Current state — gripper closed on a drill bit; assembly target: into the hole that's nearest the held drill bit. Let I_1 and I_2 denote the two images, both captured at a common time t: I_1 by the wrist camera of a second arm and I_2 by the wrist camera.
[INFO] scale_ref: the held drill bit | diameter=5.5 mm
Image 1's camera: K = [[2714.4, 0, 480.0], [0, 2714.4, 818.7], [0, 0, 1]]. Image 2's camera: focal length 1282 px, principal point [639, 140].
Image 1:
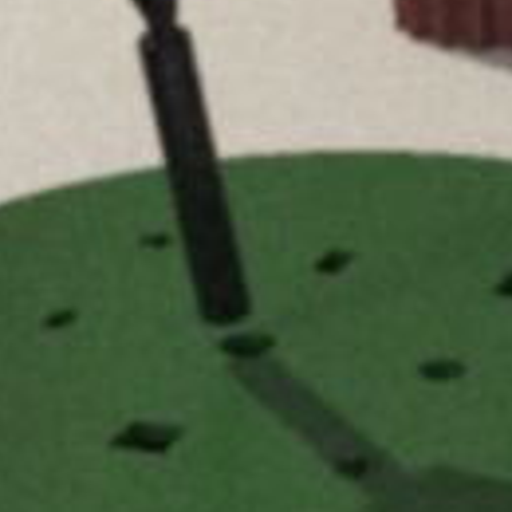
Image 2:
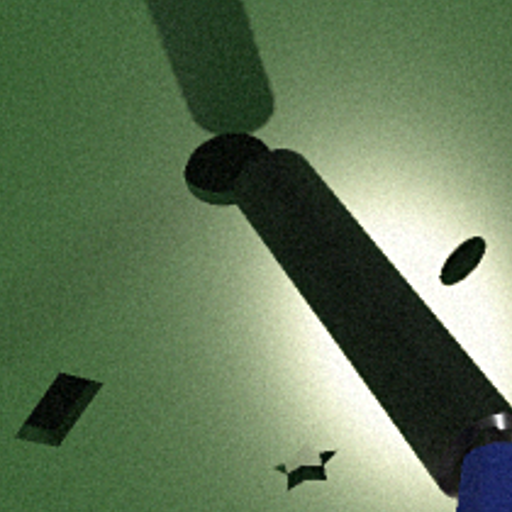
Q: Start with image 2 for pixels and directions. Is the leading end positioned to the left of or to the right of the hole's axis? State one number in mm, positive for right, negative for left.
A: 2.2
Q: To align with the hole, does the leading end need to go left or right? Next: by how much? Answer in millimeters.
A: 2.2 mm left
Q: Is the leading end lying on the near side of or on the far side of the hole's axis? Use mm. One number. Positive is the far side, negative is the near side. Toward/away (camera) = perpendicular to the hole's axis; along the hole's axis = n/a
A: -0.6
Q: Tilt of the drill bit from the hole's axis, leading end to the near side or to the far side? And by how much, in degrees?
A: 0.3° to the far side
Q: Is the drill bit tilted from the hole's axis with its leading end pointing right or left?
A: Left
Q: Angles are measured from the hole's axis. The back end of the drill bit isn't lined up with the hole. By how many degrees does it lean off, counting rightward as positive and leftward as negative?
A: +7.8°
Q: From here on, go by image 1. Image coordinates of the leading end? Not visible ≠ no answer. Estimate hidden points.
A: [226, 316]
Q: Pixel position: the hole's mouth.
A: [246, 344]
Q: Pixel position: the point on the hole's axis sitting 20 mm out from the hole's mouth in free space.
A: [230, 157]
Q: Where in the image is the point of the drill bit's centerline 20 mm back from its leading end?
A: [185, 134]
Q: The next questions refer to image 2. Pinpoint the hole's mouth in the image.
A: [229, 169]
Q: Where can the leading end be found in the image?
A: [270, 180]
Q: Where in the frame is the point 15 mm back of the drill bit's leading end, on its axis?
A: [363, 301]
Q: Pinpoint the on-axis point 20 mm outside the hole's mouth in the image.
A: [305, 353]
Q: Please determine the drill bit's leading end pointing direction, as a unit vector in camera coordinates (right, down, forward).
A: [-0.57, -0.46, 0.68]
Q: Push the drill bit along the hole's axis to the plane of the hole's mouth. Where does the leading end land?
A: [257, 151]
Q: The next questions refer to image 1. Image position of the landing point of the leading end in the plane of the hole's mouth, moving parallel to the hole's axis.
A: [230, 350]
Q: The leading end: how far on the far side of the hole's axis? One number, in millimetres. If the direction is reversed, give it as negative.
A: -1.4
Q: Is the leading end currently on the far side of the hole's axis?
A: No
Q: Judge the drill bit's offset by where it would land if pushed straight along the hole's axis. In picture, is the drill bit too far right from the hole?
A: No
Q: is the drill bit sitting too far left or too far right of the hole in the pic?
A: too far left
